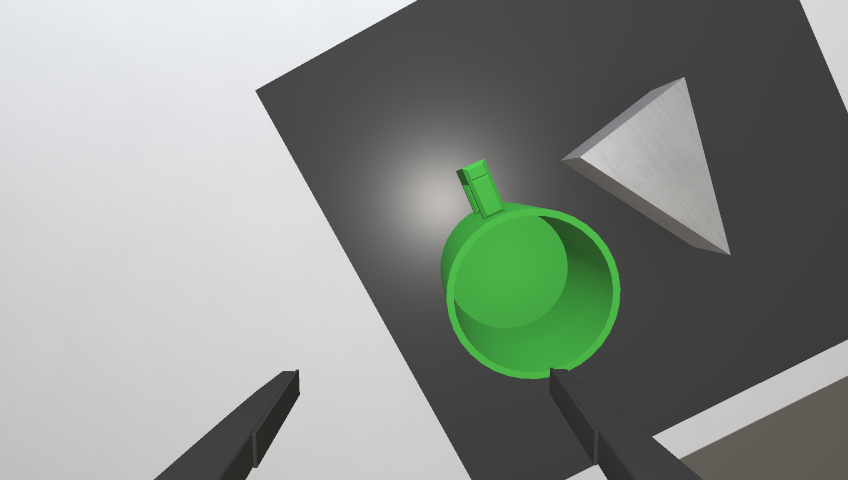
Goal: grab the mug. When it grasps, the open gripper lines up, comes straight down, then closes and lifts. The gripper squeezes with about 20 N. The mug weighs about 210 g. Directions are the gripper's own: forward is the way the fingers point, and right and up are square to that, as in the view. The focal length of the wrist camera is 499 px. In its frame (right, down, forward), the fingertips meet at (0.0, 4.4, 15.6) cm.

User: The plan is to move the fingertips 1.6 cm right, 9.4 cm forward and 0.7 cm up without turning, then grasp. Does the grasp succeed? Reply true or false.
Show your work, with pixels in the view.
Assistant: Open fingertips: (378, 294) and (535, 293)
Their height above the table: 7.3 cm
Way in: clear.
The fingers overlap it by 0.7 cm from their tips.
Width at the pads: 0.3 cm
Once gripped, the pads press on it head-on.
Weight: about 210 g
Center of mass: (511, 268), 3.8 cm horizontally from the middle of where it's gripped
The pads can hold that.
Answer: true

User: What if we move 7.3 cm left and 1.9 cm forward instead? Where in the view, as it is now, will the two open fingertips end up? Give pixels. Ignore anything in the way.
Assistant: (104, 362) and (328, 360)

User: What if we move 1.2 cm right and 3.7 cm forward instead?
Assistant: (353, 344) and (555, 342)

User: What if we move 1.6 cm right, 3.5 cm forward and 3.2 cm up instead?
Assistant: (362, 263) and (570, 261)

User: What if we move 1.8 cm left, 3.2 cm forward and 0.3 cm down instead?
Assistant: (272, 357) and (479, 356)

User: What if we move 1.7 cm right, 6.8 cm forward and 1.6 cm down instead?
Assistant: (375, 357) and (548, 356)

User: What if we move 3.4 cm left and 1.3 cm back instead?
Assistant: (168, 400) and (441, 398)

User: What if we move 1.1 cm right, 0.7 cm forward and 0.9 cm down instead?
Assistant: (340, 399) and (578, 397)
